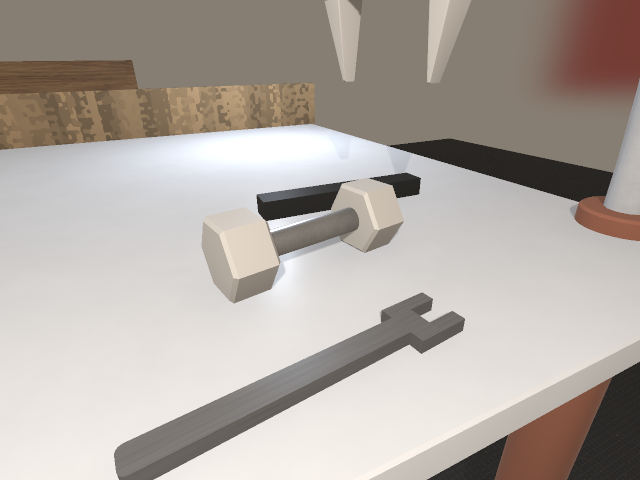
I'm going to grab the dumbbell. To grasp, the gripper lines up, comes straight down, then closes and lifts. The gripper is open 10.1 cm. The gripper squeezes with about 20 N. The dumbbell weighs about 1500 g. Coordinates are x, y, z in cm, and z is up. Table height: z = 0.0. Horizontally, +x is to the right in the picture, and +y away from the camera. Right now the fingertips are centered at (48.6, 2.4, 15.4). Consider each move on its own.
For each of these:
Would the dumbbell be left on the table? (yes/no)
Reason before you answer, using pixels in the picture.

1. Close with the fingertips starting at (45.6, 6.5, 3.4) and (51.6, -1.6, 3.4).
Open fingertips: (348, 195) and (417, 221)
Their height above the table: 3.4 cm
Way in: clear.
The fingers overlap it by 2.9 cm from their tips.
They meet a corner or a slope.
That's too steep for friction to hold.
Answer: yes

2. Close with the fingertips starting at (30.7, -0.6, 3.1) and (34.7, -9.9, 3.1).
Open fingertips: (201, 223) and (218, 270)
Their height above the table: 3.1 cm
Way in: a finger hits the dumbbell at (221, 231).
Answer: yes
